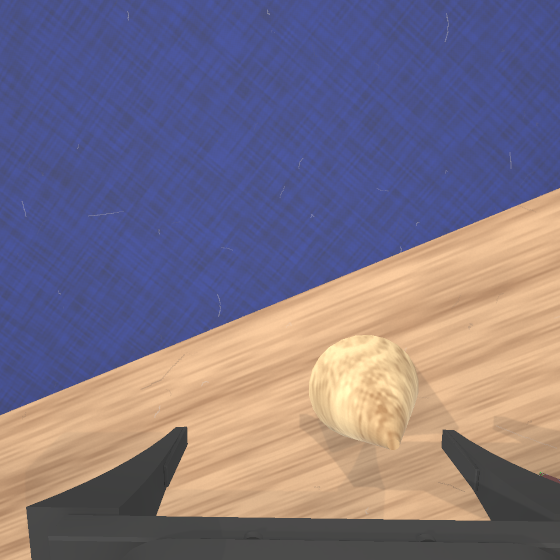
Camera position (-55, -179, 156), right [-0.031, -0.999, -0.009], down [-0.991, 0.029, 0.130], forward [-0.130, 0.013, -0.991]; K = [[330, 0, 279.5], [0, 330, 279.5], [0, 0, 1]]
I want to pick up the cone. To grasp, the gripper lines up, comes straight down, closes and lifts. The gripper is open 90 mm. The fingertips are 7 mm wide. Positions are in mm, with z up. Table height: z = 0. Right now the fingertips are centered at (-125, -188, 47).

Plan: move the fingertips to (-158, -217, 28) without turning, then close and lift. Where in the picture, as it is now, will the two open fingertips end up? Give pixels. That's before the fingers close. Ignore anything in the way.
(275, 476) and (488, 479)

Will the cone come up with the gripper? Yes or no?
No
